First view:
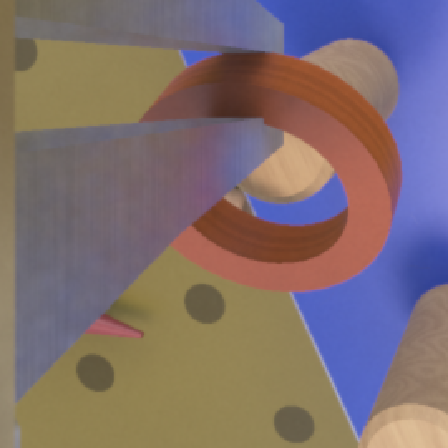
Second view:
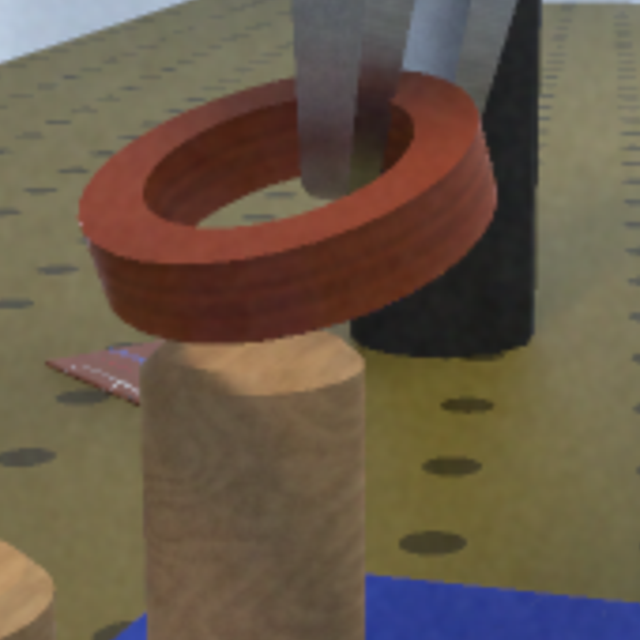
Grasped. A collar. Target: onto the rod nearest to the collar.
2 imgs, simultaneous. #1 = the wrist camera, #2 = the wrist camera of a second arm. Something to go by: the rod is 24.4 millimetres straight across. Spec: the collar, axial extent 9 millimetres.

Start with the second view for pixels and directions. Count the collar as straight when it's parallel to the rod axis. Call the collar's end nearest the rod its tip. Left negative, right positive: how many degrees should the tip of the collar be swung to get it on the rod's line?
-14°

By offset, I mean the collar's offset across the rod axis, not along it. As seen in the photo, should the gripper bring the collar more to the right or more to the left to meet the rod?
It should bring it more to the left.

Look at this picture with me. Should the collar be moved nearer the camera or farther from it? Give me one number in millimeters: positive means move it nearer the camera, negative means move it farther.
-3.3 mm

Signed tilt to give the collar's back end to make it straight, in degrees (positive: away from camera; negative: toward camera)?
+16°
